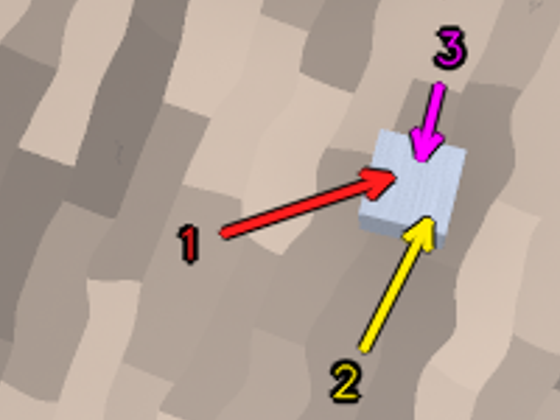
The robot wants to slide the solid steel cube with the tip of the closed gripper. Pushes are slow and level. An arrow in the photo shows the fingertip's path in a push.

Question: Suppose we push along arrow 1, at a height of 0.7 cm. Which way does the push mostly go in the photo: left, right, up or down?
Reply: right

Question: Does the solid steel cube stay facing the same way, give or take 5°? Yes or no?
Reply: No
